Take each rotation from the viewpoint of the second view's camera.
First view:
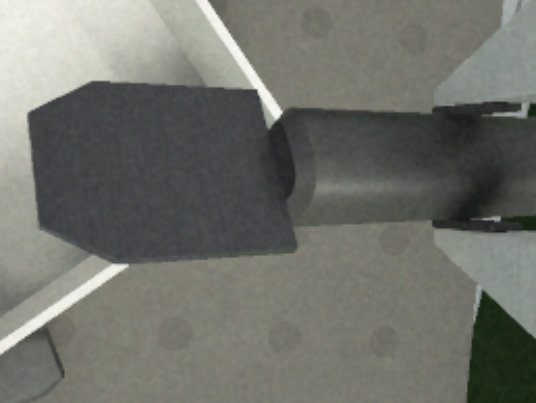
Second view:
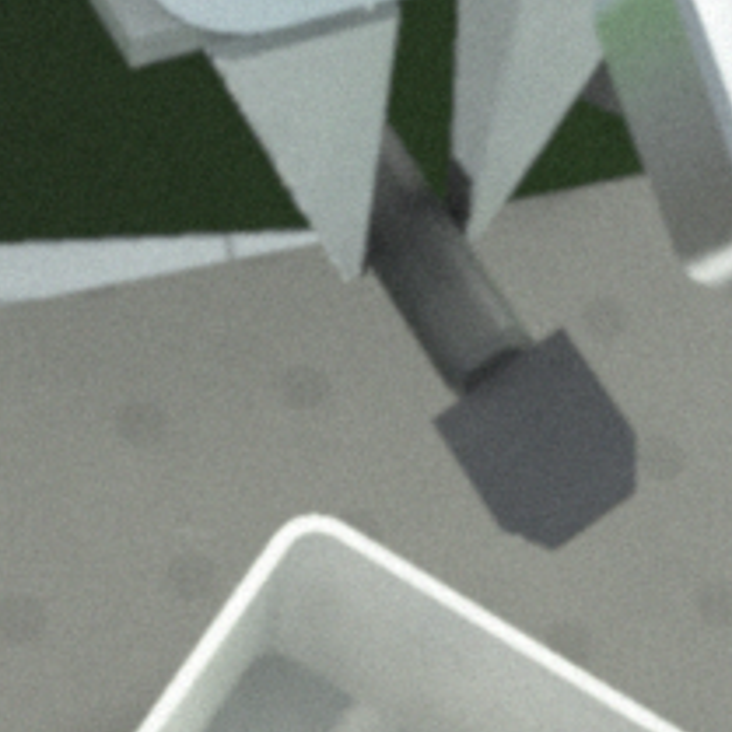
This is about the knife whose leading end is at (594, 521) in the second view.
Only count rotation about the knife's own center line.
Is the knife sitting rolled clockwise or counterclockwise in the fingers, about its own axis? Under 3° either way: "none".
Counterclockwise
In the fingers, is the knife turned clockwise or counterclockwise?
Counterclockwise
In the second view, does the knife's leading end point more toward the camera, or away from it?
Toward
